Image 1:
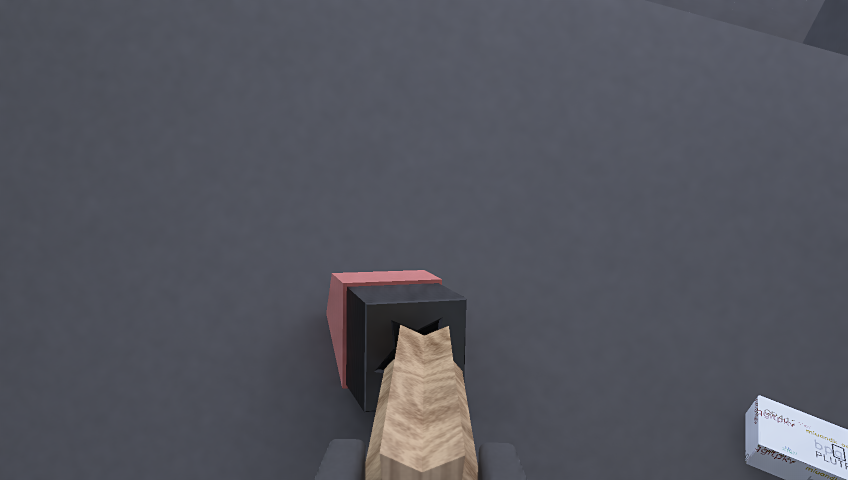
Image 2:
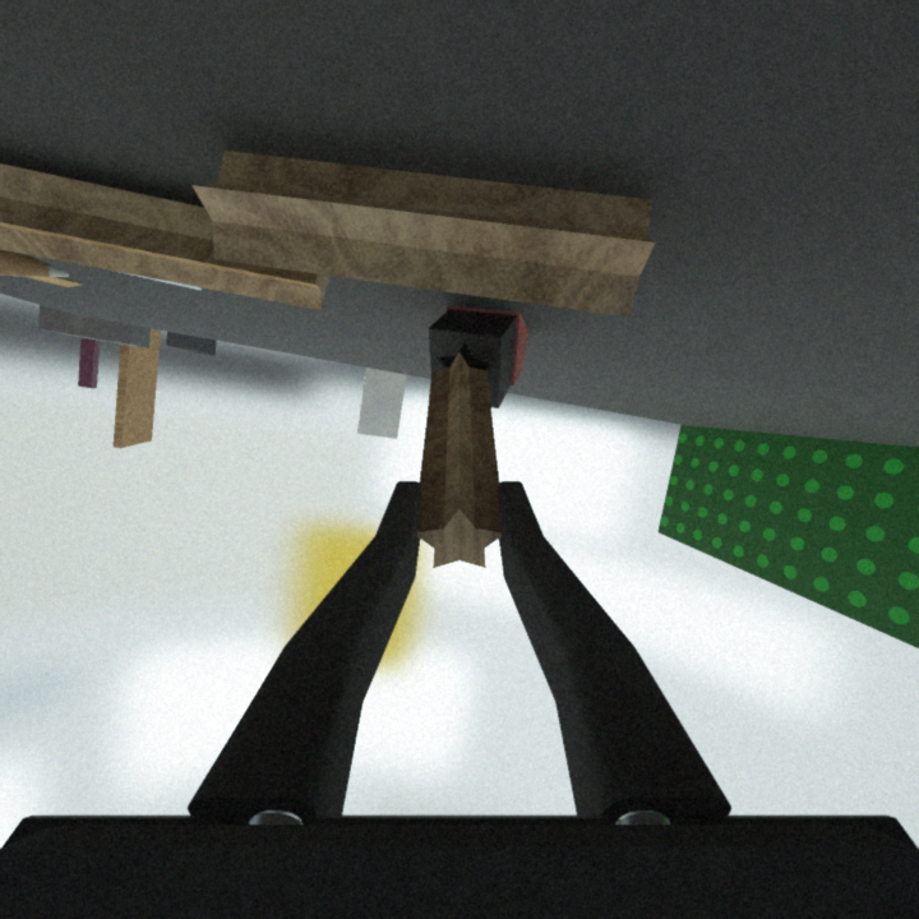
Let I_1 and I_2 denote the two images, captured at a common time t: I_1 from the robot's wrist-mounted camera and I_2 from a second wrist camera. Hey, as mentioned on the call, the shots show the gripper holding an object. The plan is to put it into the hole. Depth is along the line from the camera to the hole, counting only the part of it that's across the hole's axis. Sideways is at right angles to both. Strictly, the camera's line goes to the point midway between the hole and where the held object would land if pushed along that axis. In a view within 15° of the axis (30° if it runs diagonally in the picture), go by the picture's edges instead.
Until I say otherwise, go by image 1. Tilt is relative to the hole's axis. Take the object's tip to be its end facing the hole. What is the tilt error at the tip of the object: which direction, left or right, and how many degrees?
Right, 18°

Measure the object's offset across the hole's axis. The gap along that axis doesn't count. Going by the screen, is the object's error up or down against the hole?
The error is up on the screen.
